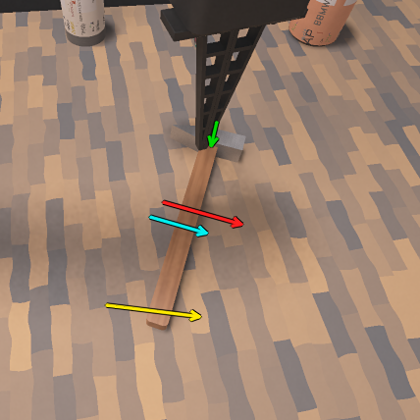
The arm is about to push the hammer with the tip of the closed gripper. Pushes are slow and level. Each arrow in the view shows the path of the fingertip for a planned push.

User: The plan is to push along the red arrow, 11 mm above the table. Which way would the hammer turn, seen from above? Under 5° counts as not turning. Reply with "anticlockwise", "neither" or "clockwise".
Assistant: anticlockwise
